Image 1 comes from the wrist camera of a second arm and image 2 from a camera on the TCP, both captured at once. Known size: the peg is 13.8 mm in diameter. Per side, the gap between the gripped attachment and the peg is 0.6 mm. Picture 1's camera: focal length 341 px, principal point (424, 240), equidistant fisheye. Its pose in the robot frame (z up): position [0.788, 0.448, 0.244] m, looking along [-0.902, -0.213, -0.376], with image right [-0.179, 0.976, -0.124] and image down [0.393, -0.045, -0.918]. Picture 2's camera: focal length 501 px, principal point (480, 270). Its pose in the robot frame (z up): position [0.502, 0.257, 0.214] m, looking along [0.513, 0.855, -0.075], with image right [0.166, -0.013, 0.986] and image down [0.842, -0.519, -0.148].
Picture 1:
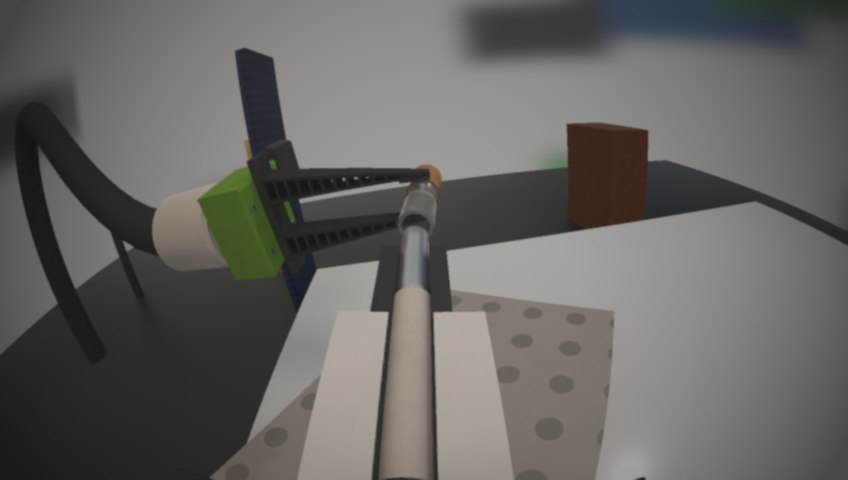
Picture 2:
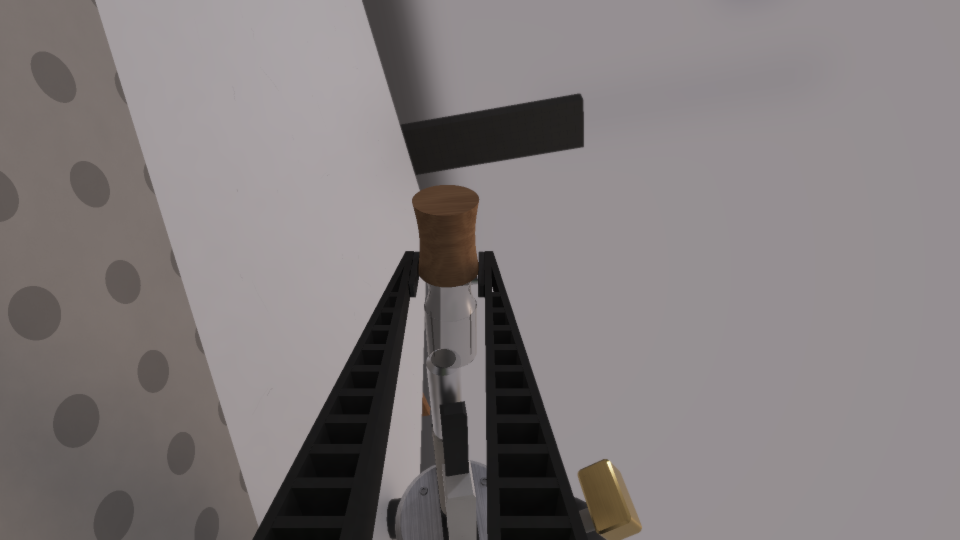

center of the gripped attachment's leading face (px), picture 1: (415, 226)
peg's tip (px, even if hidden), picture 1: (415, 235)
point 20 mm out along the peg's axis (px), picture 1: (416, 217)
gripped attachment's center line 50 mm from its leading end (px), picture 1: (424, 187)
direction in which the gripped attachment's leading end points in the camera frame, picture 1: [-0.09, 0.53, -0.84]
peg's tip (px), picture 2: (443, 358)
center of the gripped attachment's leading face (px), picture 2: (452, 351)
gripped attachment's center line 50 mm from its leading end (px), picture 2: (447, 241)
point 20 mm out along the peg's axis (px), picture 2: (440, 322)
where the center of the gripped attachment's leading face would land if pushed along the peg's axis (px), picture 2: (452, 356)
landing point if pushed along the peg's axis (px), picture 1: (415, 229)

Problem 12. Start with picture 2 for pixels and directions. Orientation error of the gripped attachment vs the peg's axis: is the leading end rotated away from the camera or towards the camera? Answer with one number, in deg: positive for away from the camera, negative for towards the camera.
-5.4

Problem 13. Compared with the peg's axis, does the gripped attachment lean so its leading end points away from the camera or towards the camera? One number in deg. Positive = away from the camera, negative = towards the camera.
-5.4
